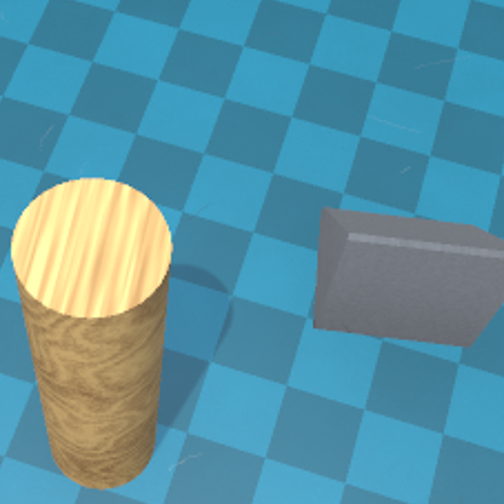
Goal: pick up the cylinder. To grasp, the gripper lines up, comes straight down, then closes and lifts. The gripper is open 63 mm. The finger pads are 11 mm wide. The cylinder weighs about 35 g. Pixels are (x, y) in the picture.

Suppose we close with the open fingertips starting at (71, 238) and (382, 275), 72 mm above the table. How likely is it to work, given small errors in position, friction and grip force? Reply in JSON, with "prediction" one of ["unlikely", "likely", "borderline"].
{"prediction": "unlikely"}
